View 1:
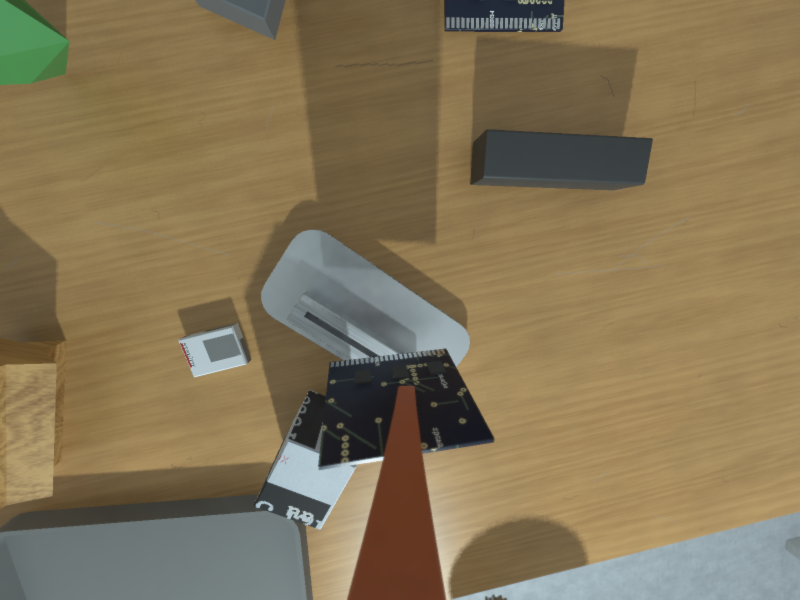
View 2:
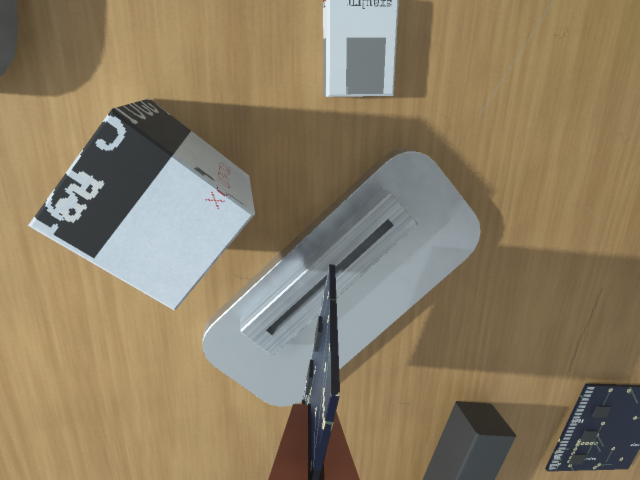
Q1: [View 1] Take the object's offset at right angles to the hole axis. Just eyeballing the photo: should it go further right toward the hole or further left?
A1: It should go further left.

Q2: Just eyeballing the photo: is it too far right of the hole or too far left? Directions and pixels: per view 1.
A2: It's too far right.

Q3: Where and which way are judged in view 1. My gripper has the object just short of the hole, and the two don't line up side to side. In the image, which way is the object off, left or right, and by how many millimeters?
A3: Right, 15.1 mm

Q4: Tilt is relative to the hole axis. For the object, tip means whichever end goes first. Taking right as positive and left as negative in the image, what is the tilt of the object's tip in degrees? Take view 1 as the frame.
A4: -5°

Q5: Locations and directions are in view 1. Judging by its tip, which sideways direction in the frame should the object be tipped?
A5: Right

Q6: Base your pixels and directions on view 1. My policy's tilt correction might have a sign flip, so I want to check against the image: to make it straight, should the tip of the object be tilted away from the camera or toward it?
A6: The tip should be tilted away from the camera.

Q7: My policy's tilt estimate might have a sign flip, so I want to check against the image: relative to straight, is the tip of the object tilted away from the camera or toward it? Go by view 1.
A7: The tip is tilted toward the camera.

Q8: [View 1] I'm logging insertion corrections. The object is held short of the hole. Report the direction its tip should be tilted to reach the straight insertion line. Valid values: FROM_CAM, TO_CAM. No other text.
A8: FROM_CAM

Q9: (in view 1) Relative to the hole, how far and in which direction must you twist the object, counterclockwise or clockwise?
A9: Twist it 38° clockwise.

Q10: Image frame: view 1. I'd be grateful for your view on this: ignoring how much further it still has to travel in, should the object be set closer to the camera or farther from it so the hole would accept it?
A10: closer

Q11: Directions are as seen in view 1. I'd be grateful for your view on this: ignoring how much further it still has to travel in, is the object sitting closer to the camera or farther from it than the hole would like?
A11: farther

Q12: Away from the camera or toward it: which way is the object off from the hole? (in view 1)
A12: away
